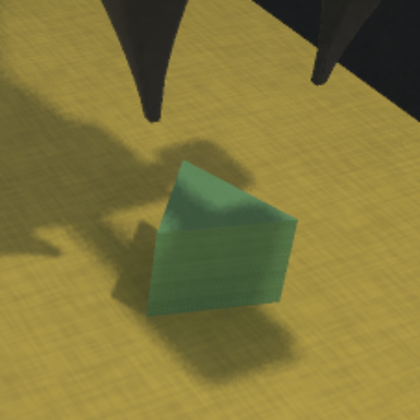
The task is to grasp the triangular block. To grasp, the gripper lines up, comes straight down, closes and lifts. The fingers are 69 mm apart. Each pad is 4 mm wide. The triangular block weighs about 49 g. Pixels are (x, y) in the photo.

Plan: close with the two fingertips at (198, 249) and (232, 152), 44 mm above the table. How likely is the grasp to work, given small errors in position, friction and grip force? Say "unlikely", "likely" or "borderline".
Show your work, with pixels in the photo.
Way in: clear.
Between the pads: nothing. They close 2 mm short of it.
Answer: unlikely
